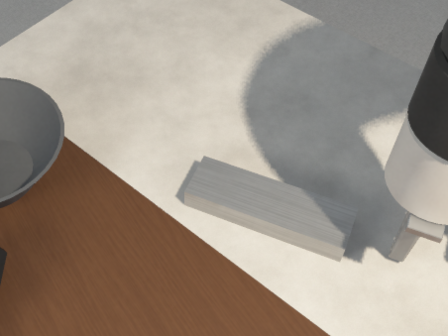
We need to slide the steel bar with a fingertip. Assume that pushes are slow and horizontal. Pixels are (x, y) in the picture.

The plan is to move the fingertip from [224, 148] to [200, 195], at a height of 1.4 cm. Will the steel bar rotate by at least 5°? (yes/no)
yes
